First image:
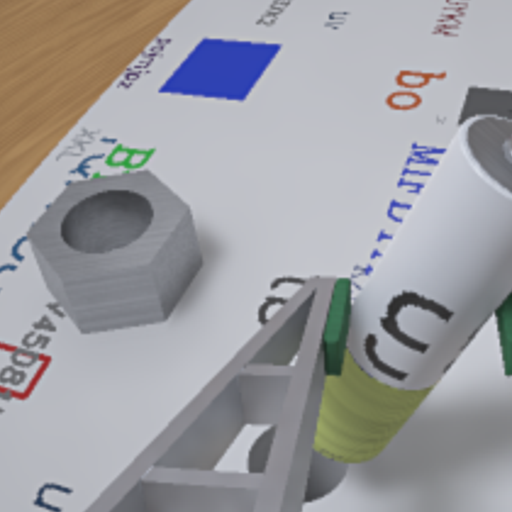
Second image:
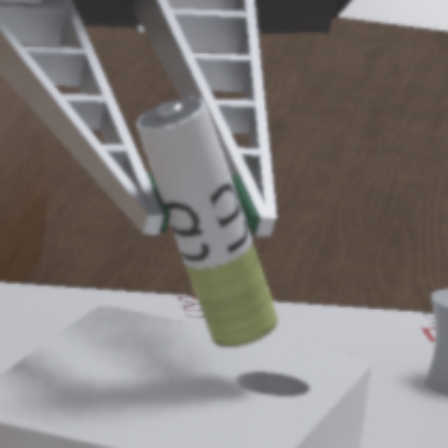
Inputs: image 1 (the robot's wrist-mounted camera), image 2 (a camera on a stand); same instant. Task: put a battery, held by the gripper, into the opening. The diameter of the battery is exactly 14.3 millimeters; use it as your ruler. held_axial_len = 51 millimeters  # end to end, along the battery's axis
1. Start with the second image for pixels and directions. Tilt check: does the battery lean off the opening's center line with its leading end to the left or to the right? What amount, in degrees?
Right, 23°

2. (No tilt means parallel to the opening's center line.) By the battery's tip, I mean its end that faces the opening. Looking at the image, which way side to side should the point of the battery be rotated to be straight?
Left

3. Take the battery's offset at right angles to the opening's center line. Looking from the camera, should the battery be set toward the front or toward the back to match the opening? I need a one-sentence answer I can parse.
It should be set toward the back.

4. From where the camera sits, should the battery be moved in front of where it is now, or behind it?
behind

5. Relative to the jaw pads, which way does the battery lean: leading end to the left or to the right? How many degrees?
Right, 25°

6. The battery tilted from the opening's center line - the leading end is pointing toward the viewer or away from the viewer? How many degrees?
Away, 10°

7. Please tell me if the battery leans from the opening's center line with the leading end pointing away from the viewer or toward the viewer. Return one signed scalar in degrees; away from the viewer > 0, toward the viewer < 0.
10

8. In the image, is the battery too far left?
Yes

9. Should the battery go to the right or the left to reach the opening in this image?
The right
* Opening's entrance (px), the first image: (298, 459)
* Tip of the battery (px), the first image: (341, 420)
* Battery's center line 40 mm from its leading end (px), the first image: (477, 226)
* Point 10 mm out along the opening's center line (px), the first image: (290, 421)
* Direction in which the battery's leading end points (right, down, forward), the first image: [-0.43, 0.72, 0.55]
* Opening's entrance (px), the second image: (272, 383)
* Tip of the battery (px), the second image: (245, 331)
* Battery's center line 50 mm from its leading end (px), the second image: (170, 112)
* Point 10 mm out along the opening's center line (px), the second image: (278, 337)
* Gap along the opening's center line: 11.3 mm
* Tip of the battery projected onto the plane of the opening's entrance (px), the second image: (239, 383)
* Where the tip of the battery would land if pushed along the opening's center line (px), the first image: (346, 463)

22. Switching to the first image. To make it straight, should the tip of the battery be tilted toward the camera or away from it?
The tip should be tilted 6° toward the camera.

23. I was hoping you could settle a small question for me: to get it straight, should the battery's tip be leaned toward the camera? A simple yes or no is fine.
Yes

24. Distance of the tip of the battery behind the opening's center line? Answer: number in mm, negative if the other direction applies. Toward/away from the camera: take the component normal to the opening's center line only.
-1.9

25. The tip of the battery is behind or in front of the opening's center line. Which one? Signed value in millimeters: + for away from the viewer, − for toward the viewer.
-1.9
